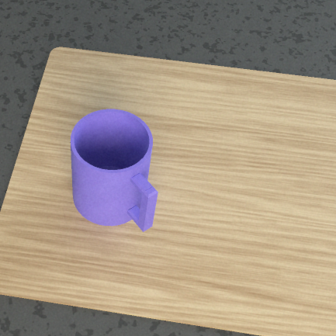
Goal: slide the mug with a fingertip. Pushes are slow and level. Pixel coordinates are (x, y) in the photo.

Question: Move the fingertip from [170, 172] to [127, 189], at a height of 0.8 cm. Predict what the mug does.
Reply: It slides along with almost no turn.
